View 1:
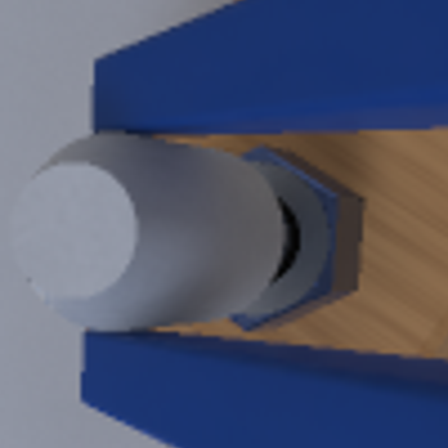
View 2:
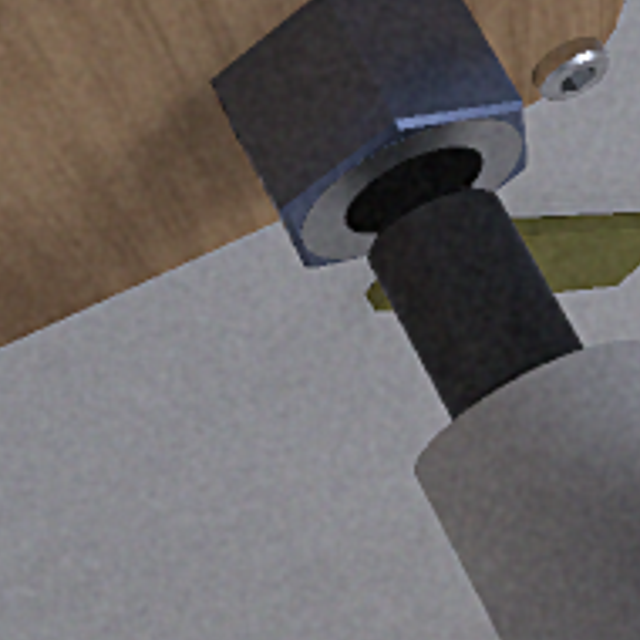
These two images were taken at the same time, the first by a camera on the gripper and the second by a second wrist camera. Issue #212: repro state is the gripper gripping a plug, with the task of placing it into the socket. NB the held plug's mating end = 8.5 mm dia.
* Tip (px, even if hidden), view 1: (247, 236)
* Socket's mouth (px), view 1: (252, 238)
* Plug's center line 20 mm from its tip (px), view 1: (173, 234)
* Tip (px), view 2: (425, 214)
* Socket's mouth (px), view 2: (414, 190)
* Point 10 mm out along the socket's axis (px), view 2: (491, 328)
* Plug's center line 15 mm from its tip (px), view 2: (542, 426)
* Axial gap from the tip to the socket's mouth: 1.7 mm
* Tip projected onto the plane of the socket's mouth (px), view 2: (413, 191)
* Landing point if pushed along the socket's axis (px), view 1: (252, 237)
